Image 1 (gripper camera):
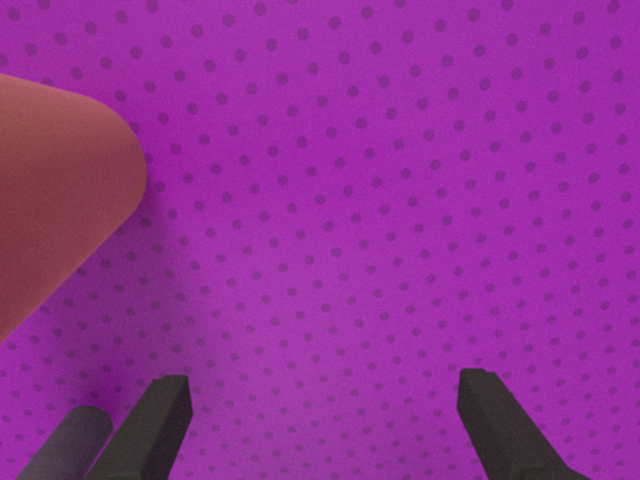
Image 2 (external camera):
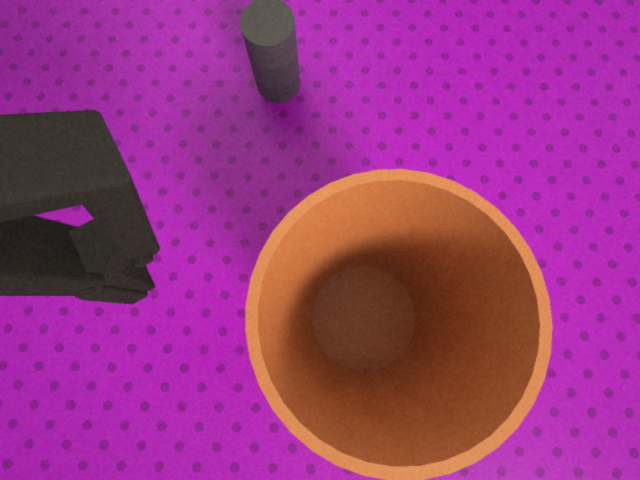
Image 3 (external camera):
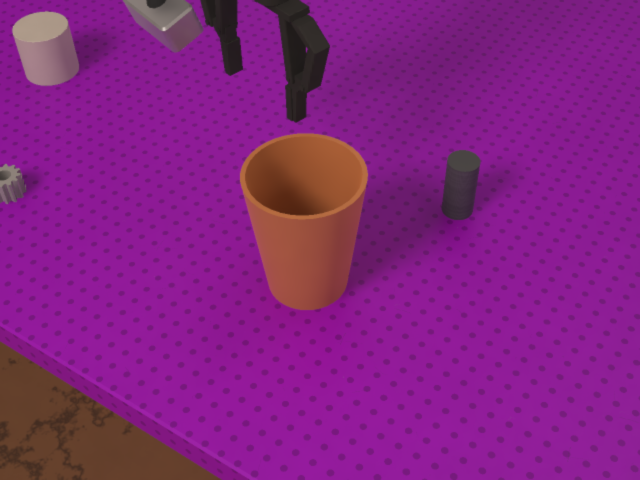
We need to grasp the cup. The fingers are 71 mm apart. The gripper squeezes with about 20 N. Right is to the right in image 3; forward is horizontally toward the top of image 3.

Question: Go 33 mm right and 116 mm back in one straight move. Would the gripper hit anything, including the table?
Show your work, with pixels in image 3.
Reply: Path of the gripper's tip: (264, 93) to (305, 194)
Height above the table: 92 mm to 92 mm
After 34 mm, a finger hits the cup at (309, 134).
Answer: Yes.
